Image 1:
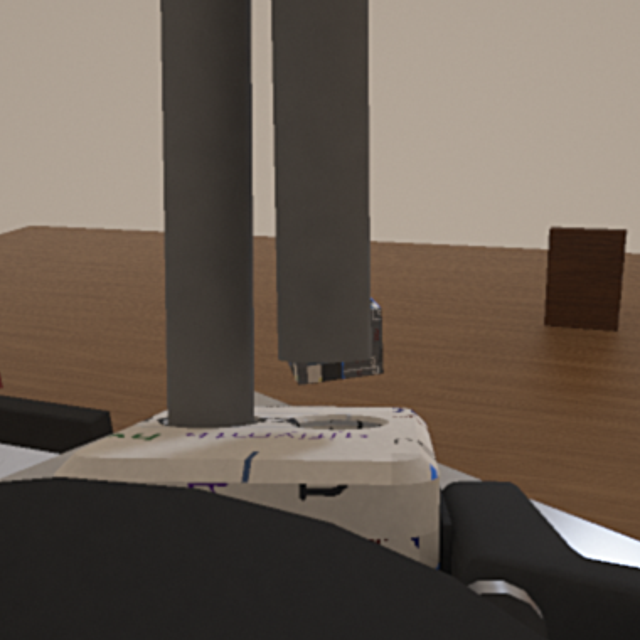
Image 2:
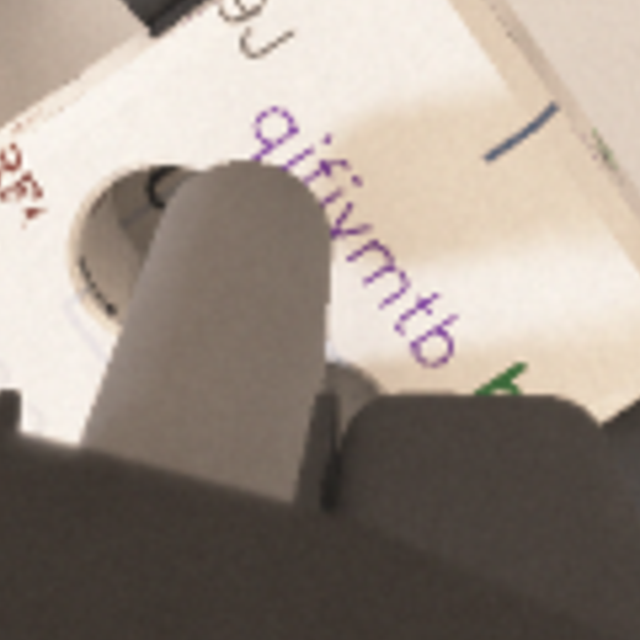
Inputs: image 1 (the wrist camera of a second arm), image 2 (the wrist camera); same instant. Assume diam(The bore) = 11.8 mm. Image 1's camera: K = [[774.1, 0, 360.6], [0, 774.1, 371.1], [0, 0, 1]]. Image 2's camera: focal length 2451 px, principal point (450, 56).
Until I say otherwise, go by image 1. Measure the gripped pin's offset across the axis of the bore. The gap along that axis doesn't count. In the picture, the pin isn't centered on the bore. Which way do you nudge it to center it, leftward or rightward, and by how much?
Rightward, 2 mm
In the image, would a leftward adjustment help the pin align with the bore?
No
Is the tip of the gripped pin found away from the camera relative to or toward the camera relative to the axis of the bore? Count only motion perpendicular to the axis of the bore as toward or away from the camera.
toward
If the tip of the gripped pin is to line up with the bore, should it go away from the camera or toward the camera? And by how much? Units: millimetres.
away, 6 mm
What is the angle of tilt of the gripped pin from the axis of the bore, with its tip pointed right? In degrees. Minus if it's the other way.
1
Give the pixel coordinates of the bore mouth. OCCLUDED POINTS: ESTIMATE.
(337, 421)
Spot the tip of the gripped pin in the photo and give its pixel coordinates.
(324, 358)
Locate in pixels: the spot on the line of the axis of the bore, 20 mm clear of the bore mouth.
(337, 260)
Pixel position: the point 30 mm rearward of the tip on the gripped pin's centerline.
(321, 92)
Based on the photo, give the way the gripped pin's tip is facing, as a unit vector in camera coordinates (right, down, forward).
[0.01, 0.99, 0.10]
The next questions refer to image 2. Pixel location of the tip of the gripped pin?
(245, 245)
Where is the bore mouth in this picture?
(166, 255)
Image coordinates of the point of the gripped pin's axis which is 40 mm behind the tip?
(199, 459)
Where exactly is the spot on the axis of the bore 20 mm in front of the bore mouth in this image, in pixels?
(128, 343)
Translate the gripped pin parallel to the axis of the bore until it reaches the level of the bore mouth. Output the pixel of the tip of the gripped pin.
(254, 213)
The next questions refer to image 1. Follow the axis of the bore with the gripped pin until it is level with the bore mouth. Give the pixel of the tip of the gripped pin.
(324, 429)
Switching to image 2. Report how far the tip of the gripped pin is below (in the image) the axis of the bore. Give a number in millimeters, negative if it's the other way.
-3
